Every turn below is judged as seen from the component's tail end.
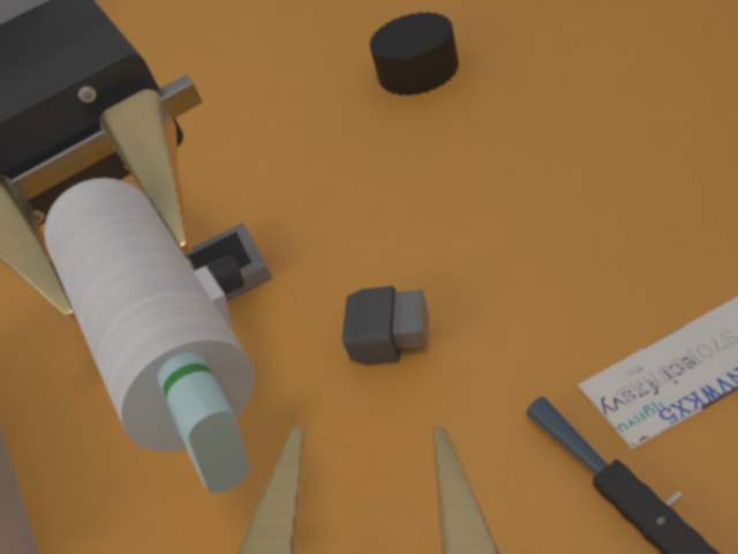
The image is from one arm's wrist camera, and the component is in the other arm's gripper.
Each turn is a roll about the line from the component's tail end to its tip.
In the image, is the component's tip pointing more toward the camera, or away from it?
Toward
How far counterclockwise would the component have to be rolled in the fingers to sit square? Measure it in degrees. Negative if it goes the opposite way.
-12
